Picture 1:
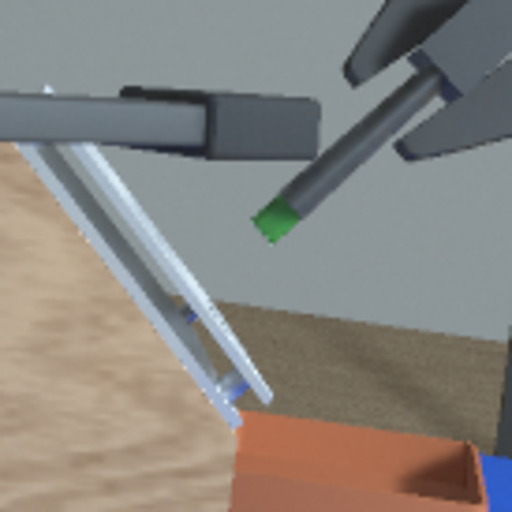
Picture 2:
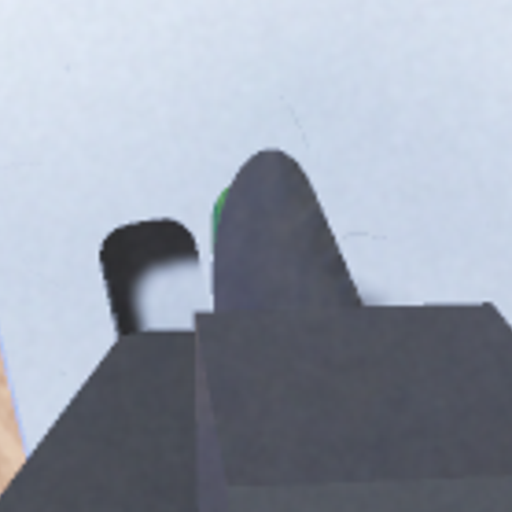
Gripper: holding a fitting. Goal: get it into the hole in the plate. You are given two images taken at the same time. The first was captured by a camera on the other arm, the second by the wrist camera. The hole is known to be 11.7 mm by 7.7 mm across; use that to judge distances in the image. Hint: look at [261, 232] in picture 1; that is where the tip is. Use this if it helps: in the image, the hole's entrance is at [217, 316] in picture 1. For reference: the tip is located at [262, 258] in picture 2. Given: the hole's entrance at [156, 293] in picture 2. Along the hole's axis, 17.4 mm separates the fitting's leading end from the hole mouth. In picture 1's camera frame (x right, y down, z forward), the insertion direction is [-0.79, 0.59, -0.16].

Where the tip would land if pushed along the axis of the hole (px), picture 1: [192, 284]

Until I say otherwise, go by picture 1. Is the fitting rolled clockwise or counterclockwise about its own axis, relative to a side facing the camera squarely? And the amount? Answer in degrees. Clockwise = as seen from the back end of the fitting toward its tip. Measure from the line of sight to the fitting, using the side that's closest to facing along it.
Unclear from this view: somewhere between 12° clockwise and 21° counterclockwise. I'd look again from closer, or from another side.
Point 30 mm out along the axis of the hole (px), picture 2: [128, 406]
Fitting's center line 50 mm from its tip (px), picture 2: [347, 492]
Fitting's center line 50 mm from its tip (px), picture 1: [438, 72]

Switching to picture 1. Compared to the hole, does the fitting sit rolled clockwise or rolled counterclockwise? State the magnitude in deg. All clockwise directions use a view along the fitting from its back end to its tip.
Clockwise, 11°

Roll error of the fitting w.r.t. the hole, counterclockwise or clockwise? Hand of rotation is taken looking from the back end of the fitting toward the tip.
Clockwise

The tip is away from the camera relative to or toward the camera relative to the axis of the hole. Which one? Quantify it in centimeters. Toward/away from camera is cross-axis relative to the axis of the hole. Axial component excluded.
Toward, 0.71 cm

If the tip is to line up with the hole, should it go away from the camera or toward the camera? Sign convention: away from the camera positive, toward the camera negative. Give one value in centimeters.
+0.71

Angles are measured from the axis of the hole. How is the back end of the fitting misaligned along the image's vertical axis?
Tilted up

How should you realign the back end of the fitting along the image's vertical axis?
Tilt it down
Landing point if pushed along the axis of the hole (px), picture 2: [265, 207]
